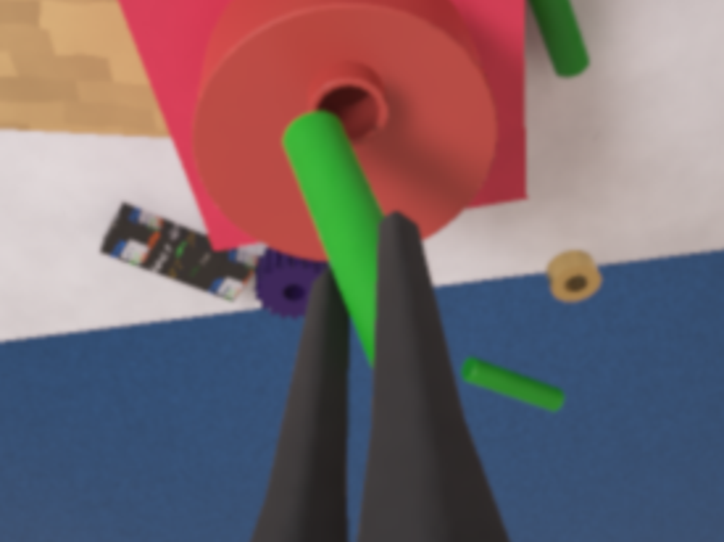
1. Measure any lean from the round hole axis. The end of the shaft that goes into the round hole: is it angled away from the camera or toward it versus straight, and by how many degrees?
Toward the camera, 9°
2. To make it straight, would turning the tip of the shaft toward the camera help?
No
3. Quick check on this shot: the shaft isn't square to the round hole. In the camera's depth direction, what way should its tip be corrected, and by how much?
Away from the camera, 9°
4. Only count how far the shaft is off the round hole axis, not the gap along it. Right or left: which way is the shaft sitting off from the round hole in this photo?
left
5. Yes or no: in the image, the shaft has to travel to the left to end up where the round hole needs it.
No
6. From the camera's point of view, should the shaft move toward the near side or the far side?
Toward the far side.
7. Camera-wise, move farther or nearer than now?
Farther
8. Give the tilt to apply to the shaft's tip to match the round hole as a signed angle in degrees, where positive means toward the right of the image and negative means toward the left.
+15°
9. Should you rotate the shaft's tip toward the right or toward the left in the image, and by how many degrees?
Toward the right, 15°
